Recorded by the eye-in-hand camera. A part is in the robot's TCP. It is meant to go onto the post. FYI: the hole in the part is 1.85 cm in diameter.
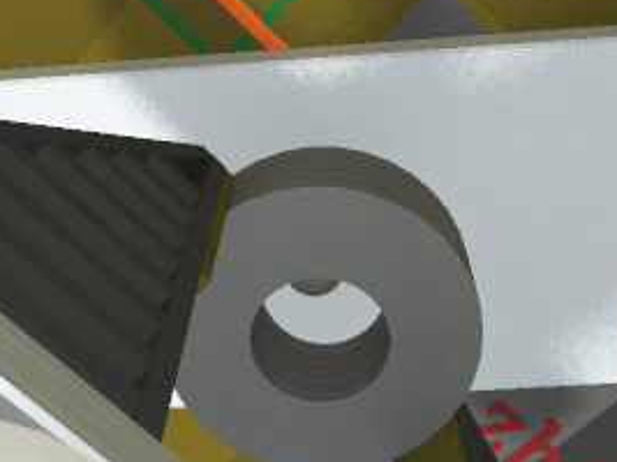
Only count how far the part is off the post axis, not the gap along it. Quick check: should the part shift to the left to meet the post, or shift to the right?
It should shift to the left.

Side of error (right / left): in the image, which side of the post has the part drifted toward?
Right

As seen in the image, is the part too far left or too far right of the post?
Too far right

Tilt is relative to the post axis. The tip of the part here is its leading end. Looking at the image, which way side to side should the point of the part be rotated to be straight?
Left
